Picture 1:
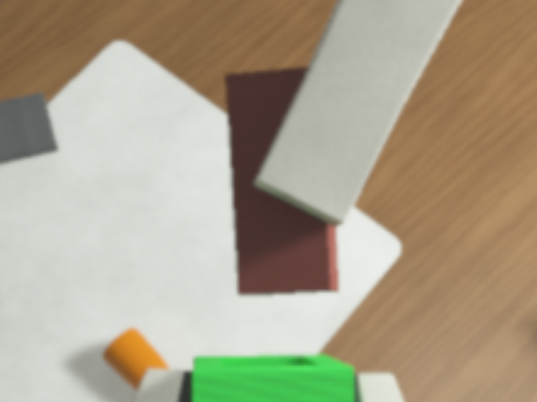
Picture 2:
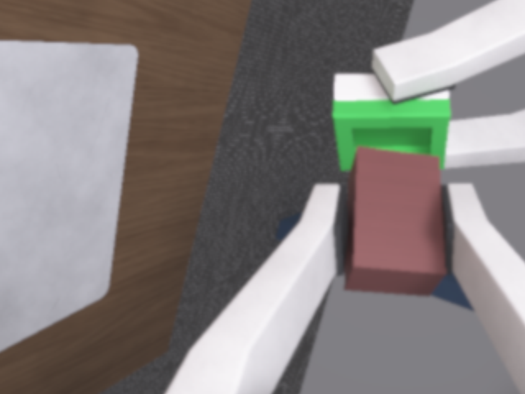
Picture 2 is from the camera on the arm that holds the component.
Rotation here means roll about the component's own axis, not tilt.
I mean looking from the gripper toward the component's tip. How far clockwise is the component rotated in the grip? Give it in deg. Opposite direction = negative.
13.1

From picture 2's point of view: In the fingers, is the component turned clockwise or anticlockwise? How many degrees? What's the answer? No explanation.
13.1 degrees clockwise
